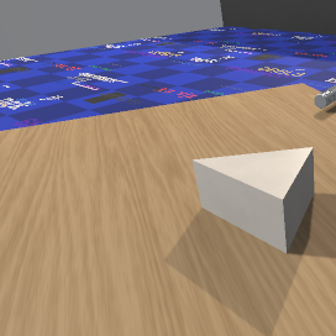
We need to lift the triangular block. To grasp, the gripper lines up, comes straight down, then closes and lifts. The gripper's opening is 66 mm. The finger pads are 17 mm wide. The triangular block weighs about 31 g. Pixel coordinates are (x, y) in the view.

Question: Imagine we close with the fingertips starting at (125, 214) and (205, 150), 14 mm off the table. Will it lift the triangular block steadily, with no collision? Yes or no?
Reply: No
